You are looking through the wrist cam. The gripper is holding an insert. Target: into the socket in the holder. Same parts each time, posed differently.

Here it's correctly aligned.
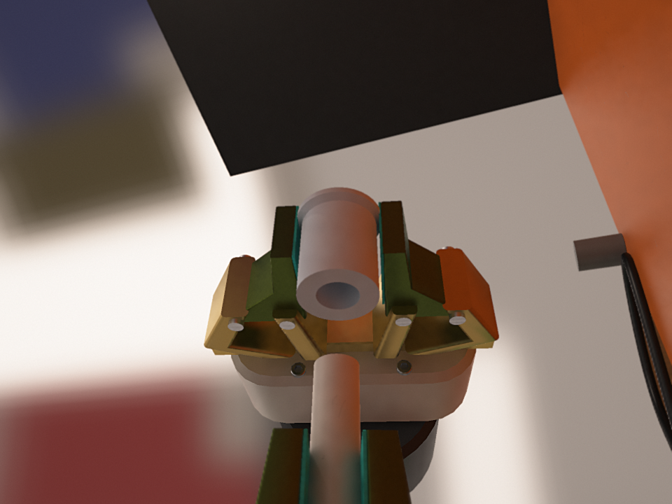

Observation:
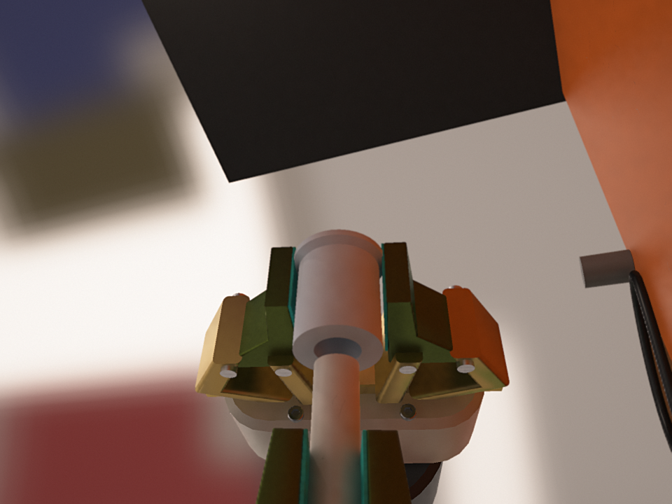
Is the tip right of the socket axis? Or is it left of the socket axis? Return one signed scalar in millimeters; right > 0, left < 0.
-0.2
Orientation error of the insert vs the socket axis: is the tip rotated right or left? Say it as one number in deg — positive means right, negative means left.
0
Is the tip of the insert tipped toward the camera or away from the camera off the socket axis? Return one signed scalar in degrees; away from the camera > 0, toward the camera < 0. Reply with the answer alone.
0
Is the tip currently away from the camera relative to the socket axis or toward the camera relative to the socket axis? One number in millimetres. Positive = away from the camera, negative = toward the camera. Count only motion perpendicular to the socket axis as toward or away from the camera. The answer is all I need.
0.0

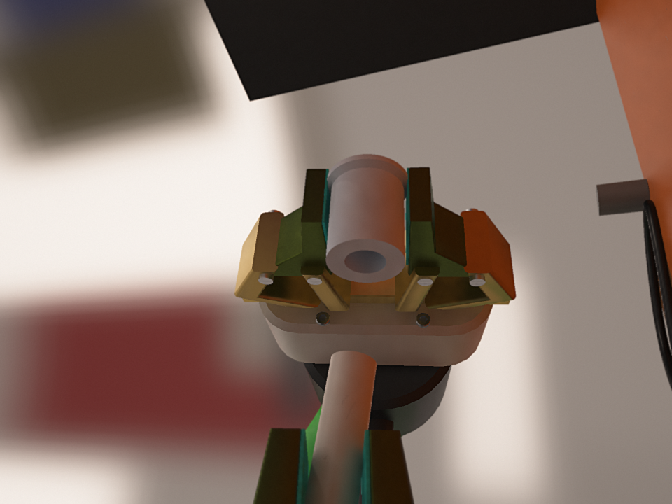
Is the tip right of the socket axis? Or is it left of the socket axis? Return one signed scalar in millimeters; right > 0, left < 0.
-1.9
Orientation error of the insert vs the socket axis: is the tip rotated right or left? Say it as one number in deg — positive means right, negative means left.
+6
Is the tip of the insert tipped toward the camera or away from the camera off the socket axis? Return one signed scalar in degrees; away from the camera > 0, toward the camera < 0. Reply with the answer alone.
+2
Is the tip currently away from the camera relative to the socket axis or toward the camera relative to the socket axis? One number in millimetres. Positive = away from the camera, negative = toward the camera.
-6.0

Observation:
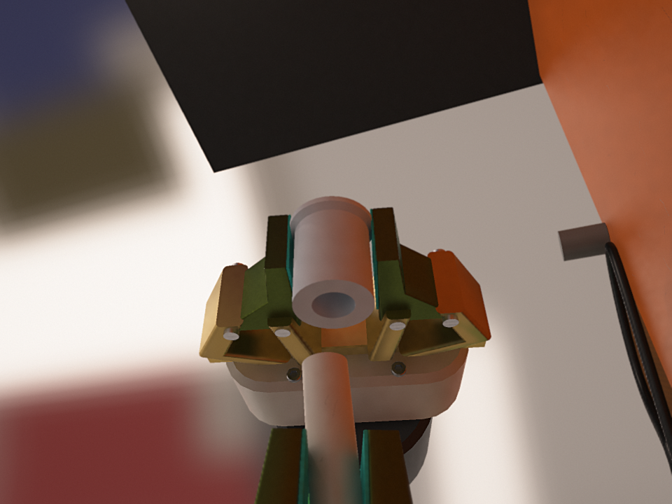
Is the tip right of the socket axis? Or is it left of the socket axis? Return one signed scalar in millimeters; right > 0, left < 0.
-2.2
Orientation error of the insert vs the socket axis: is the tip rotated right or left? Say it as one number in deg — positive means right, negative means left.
-4
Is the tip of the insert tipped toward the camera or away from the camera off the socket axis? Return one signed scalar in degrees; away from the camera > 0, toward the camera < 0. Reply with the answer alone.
-2
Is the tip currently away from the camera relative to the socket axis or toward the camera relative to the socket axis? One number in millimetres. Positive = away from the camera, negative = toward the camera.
-3.7

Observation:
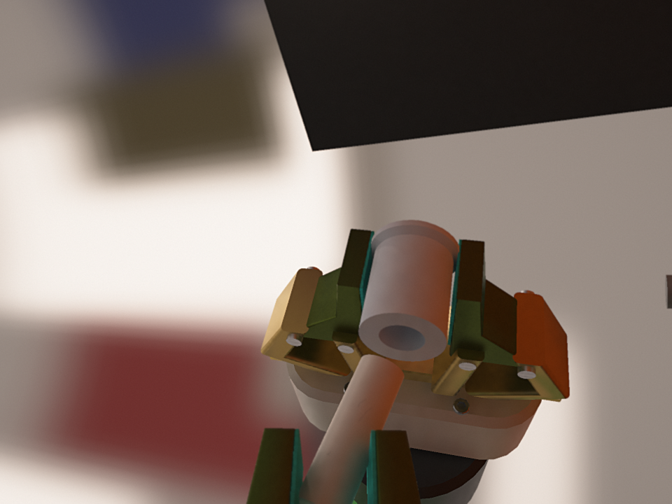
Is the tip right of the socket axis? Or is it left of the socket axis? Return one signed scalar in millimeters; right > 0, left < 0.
-3.2
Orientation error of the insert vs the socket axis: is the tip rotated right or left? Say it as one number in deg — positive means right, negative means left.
+13
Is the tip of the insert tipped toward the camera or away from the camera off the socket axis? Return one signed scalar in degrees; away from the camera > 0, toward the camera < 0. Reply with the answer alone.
-3
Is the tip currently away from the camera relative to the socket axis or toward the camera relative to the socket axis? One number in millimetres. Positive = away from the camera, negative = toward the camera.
-3.5

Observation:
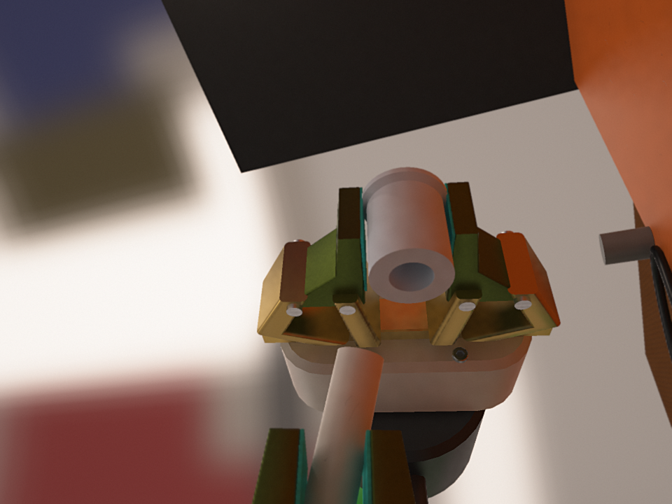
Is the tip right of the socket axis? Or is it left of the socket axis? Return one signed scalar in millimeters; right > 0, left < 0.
-12.1
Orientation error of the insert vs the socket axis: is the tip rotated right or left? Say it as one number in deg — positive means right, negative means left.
+13
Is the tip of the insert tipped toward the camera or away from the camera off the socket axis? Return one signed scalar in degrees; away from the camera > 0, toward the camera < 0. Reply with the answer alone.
-15

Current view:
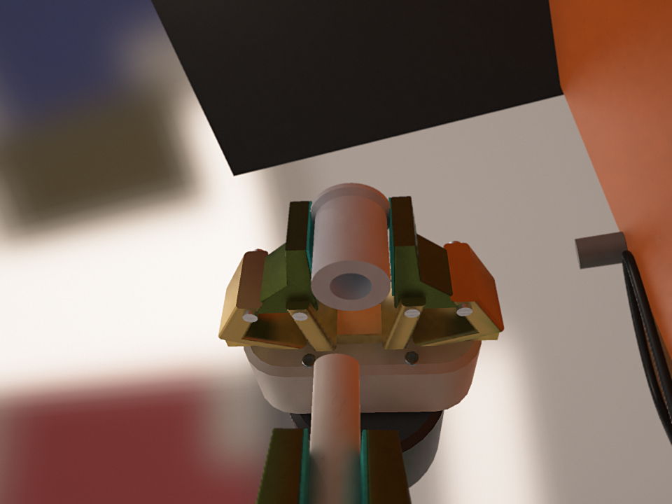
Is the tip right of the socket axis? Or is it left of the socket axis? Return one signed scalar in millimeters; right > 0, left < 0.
-3.1
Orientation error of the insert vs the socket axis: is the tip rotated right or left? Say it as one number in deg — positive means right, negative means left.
0
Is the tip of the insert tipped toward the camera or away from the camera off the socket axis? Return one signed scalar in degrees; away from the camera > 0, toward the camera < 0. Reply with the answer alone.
0
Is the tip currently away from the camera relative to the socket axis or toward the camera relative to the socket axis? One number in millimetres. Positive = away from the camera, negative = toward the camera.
-3.0

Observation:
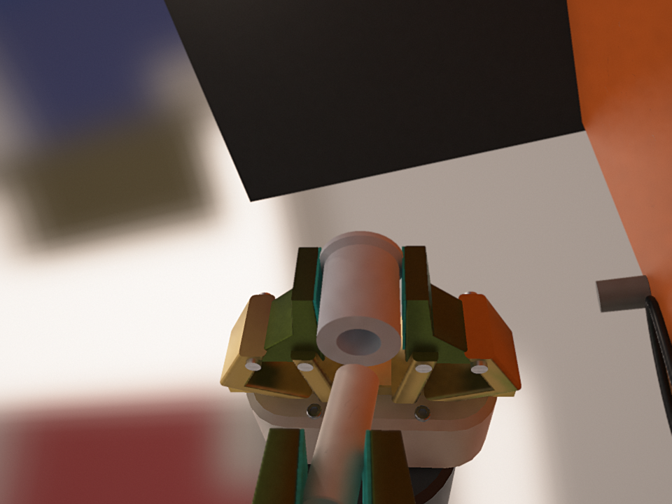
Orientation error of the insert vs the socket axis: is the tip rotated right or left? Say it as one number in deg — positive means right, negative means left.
+8
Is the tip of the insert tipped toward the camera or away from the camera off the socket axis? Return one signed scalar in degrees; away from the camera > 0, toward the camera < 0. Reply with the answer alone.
+9
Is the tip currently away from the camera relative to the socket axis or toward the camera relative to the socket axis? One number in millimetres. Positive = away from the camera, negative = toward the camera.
-1.5
